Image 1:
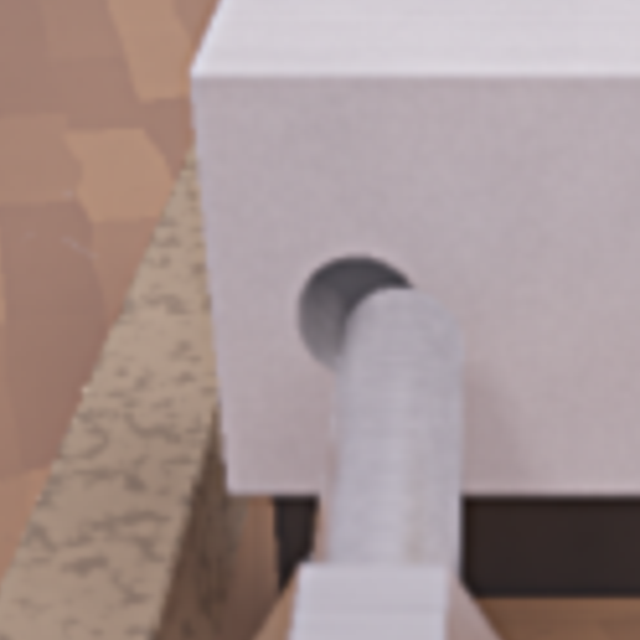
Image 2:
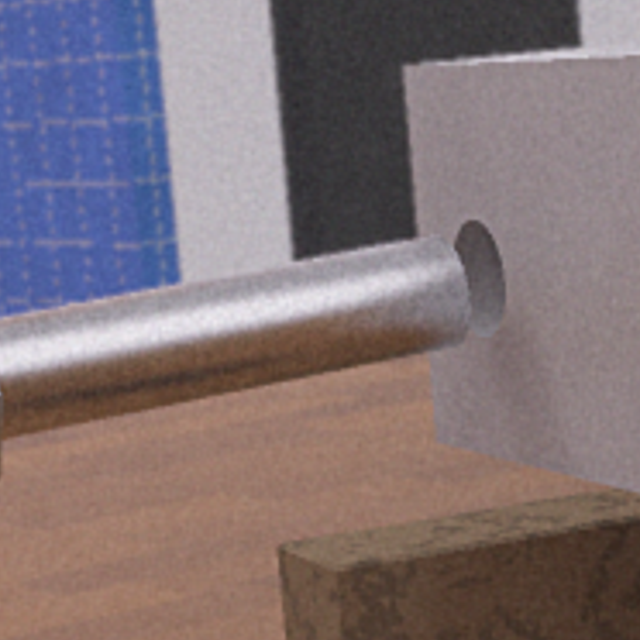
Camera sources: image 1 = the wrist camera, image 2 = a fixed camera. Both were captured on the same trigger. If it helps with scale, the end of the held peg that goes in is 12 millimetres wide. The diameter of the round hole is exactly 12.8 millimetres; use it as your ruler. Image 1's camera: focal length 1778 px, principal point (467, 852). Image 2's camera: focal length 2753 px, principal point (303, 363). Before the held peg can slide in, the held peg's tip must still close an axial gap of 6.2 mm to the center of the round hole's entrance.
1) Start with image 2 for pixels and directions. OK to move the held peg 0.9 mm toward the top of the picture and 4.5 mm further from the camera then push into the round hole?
Not yet. Swing the held peg's back end 3° toward the top of the picture, pivoting on its tip. Then make that move, and push it straight in.
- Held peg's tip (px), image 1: (402, 346)
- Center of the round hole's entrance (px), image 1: (359, 318)
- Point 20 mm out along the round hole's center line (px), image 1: (348, 404)
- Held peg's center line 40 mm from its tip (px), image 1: (385, 574)
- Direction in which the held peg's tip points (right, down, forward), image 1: [0.01, -0.67, 0.74]
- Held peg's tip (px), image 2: (445, 291)
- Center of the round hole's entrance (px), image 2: (478, 278)
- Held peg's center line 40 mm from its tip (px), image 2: (88, 362)
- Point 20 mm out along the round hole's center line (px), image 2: (308, 301)
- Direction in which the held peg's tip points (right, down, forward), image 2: [0.92, -0.19, 0.36]
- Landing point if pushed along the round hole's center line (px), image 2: (497, 284)
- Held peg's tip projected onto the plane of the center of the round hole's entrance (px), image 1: (404, 321)
